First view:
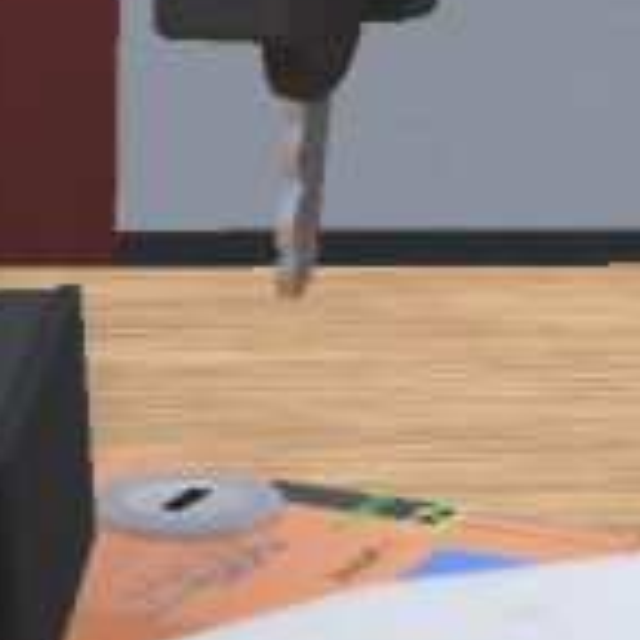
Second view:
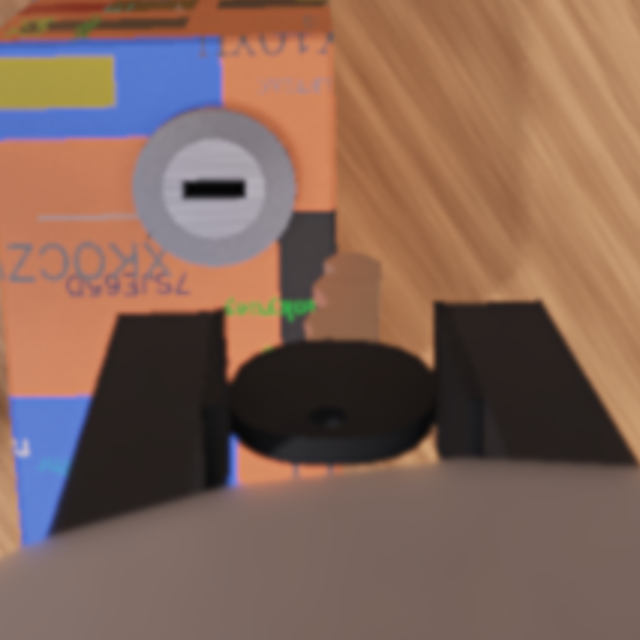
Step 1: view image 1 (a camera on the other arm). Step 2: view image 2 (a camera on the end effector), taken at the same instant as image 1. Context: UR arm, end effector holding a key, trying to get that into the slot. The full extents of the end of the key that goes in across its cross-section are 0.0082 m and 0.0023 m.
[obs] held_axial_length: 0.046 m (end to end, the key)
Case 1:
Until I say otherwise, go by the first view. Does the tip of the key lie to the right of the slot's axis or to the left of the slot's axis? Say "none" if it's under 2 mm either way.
right
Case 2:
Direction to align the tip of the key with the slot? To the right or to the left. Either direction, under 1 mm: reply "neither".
left
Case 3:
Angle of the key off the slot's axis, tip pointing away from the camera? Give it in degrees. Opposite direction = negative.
+7
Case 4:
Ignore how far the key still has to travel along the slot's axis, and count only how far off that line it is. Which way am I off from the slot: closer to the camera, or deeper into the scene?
Deeper into the scene.
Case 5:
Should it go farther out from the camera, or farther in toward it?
Farther in toward the camera, 14.6 mm.
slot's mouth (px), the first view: [186, 499]
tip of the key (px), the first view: [290, 295]
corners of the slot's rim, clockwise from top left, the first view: [156, 508], [192, 487], [215, 491], [179, 512]
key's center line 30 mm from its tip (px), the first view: [312, 56]
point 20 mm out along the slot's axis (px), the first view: [189, 331]
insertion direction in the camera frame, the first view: [-0.03, 0.99, 0.14]
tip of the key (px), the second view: [350, 260]
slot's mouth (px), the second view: [213, 189]
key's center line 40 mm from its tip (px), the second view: [329, 420]
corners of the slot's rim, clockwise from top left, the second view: [181, 179], [245, 178], [246, 198], [182, 200]
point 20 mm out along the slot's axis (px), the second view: [204, 230]
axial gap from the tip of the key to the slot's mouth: 20.9 mm
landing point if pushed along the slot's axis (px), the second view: [346, 215]
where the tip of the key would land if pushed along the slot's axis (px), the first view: [286, 463]
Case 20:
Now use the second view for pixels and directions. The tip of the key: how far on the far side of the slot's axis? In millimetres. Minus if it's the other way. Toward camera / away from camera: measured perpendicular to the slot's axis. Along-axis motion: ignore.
+2.6
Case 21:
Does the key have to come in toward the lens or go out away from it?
in
